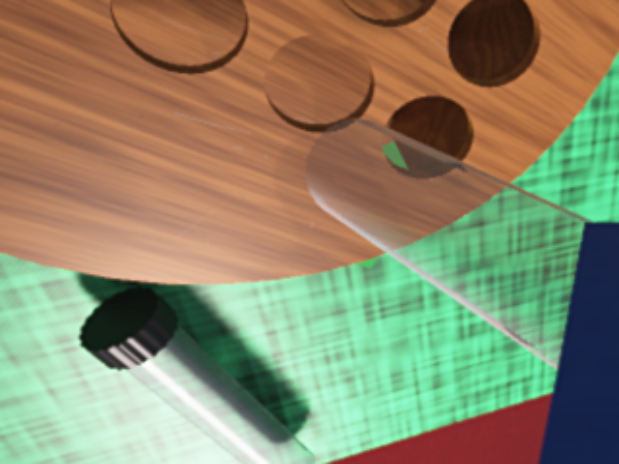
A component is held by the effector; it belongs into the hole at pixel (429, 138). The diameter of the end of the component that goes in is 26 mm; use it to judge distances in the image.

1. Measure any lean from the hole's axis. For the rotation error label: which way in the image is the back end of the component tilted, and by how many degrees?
Right, 19°

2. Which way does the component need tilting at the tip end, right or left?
Right

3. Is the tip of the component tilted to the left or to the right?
The tip is tilted to the left.

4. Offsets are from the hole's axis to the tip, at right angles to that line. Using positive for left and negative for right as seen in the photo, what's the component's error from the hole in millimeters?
+22.1 mm

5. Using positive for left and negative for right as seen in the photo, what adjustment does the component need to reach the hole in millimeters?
-22.1 mm

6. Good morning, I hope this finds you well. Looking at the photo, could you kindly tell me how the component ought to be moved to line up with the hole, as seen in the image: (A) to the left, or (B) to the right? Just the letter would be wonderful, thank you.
B

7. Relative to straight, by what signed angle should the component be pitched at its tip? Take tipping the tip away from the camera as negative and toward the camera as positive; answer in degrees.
+8°

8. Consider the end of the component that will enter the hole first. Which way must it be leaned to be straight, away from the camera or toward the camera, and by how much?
Toward the camera, 8°

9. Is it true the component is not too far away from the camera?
Yes

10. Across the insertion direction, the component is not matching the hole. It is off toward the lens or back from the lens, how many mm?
Toward the lens, 19.1 mm.
